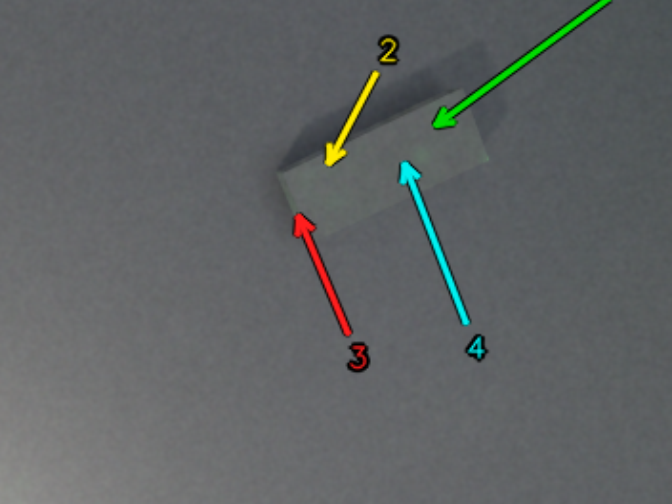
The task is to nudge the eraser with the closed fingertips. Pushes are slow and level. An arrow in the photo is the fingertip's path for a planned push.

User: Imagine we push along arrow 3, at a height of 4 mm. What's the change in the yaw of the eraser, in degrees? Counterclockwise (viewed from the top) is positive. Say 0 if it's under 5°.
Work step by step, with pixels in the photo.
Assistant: The push goes from [347, 333] to [298, 217].
In the photo, it goes mostly up.
The center of mass is at [379, 166].
The push's line passes left of the center of mass.
Pushing up, left of the center of mass, turns it clockwise.
Answer: -18
